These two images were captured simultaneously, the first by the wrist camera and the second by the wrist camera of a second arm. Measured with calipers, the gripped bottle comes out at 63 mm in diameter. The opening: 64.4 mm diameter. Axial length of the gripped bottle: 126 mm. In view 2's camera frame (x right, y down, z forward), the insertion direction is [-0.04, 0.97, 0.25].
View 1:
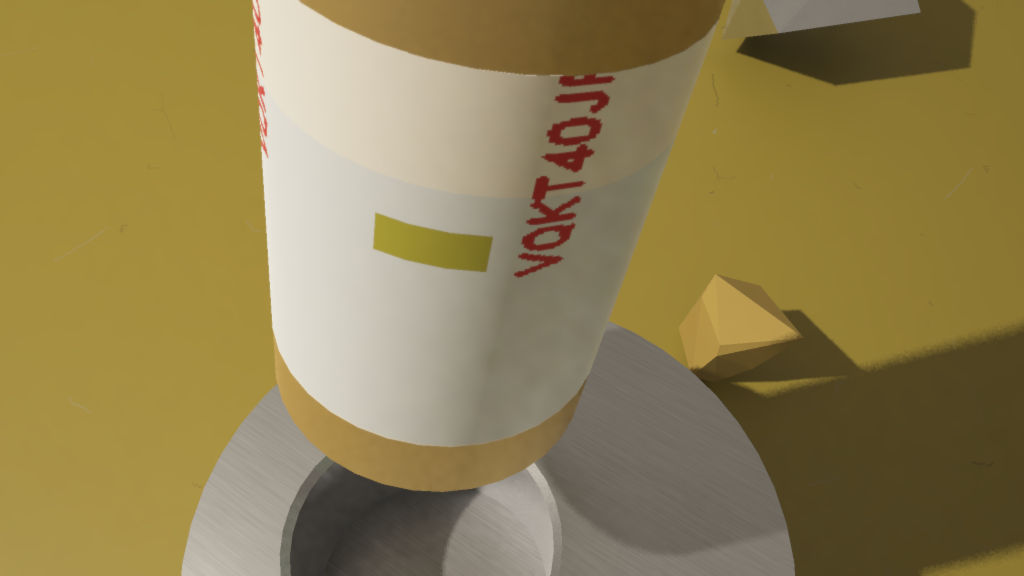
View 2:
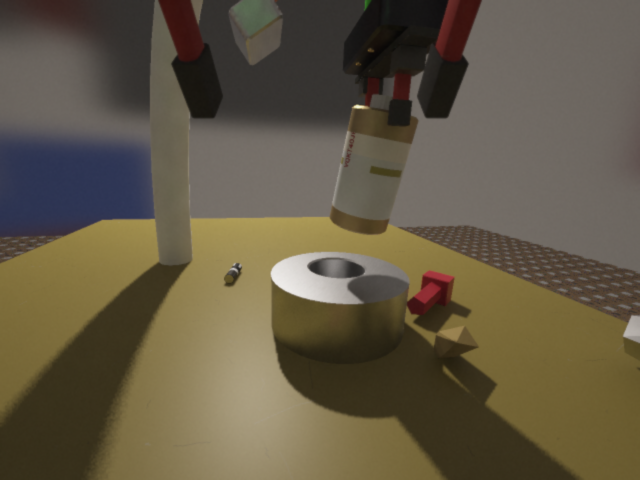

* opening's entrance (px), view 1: (421, 538)
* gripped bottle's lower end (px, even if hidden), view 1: (431, 362)
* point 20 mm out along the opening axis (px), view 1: (414, 506)
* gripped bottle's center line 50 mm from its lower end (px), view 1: (459, 177)
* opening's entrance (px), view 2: (336, 266)
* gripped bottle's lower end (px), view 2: (357, 224)
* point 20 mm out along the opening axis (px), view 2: (337, 250)
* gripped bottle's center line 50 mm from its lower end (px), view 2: (368, 178)
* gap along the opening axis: 5.07 cm
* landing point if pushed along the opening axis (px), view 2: (354, 267)
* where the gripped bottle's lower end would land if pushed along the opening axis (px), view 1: (445, 465)
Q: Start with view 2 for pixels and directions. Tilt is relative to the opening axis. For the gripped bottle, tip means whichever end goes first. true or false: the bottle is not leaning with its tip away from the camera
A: false
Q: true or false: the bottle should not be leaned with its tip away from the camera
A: true
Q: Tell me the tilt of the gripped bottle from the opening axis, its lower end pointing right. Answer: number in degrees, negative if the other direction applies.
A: -9
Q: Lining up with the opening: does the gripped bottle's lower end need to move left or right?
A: left
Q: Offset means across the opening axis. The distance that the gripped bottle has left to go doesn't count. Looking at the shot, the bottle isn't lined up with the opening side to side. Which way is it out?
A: Right
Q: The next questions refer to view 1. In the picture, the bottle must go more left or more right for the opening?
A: More left
